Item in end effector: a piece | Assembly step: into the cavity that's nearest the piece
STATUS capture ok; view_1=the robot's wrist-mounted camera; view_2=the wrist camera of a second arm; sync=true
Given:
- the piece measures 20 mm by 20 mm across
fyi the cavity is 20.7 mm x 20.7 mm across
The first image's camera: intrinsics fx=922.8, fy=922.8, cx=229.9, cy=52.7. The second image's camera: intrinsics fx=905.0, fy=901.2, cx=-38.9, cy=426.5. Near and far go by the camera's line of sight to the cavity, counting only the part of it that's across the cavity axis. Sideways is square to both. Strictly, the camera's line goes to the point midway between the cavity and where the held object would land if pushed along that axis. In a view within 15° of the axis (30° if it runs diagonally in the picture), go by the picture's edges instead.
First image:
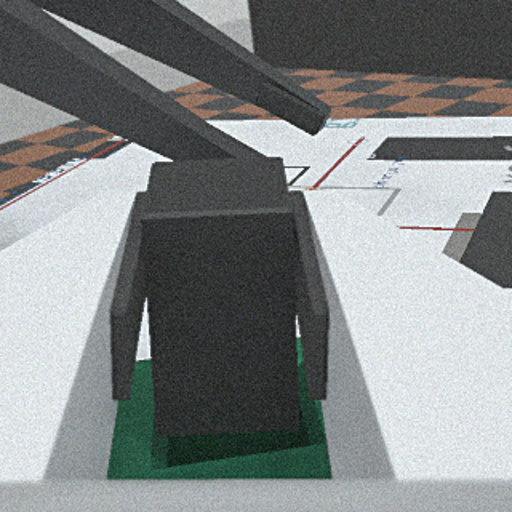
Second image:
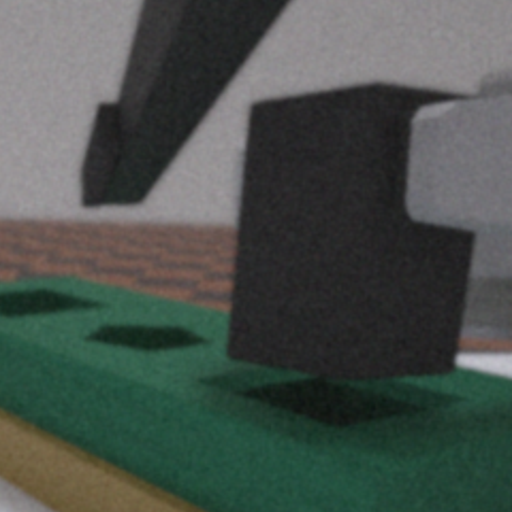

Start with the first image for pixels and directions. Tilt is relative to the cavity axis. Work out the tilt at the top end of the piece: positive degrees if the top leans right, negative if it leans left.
+4.5°

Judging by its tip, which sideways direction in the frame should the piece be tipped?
Right

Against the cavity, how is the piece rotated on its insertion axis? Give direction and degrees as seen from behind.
Clockwise 2.9°

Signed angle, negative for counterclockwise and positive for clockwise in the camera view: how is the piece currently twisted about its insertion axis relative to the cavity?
2.9°

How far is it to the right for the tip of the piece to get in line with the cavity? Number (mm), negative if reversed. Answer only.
0.6

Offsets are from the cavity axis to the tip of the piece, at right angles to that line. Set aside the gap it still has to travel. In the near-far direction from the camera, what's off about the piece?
It's too near the camera.

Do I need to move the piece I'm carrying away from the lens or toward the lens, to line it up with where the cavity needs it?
I need to move it away from the lens.

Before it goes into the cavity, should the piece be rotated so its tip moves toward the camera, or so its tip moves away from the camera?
It should be rotated so its tip moves toward the camera.

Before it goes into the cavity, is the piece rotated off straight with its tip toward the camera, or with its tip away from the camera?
It's rotated with its tip away from the camera.
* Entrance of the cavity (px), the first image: (233, 408)
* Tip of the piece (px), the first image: (227, 393)
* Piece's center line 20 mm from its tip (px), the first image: (221, 272)
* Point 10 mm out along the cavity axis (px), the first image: (225, 348)
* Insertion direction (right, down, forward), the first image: [0.13, 0.98, 0.17]
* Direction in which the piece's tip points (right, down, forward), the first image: [0.04, 0.97, 0.24]
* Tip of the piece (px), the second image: (335, 367)
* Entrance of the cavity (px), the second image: (325, 389)
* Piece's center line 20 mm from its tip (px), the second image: (354, 212)
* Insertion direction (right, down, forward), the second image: [0.00, 0.95, 0.31]
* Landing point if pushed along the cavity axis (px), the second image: (332, 389)
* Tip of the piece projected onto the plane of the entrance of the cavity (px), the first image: (229, 411)
